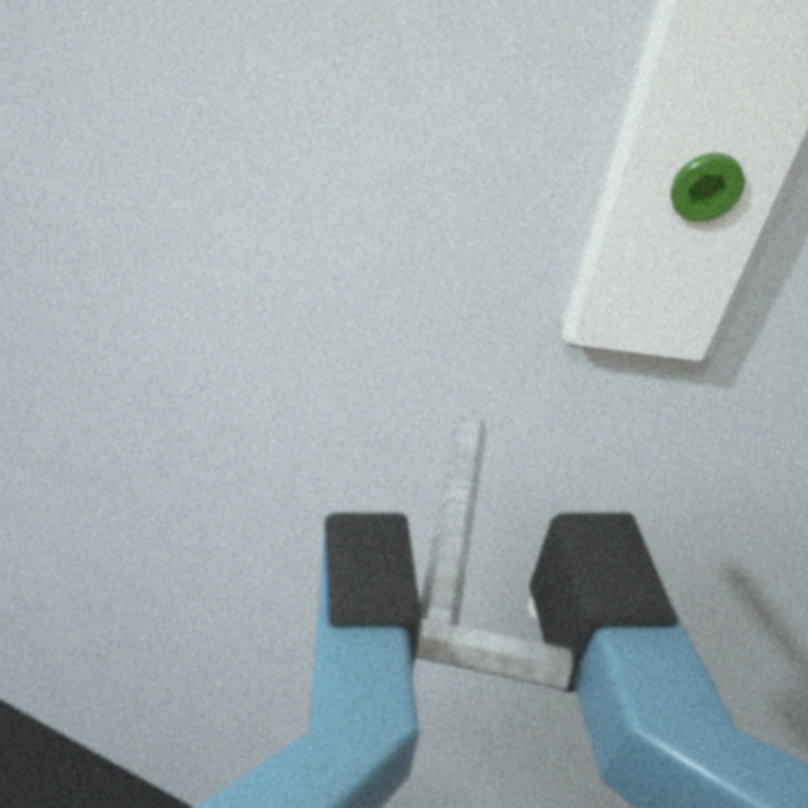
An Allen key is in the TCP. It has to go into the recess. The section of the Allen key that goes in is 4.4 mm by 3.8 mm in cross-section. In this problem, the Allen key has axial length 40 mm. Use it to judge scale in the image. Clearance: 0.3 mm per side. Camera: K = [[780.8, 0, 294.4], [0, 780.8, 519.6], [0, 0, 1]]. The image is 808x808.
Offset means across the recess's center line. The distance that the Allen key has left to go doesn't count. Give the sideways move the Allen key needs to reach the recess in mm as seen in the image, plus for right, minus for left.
+32 mm

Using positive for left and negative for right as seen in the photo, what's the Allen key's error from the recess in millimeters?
+32 mm

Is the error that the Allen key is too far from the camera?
Yes

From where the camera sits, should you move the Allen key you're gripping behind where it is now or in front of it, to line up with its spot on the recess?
In front

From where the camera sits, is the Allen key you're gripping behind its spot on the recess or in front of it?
Behind

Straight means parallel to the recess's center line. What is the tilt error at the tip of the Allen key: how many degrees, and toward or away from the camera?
3.1° away from the camera
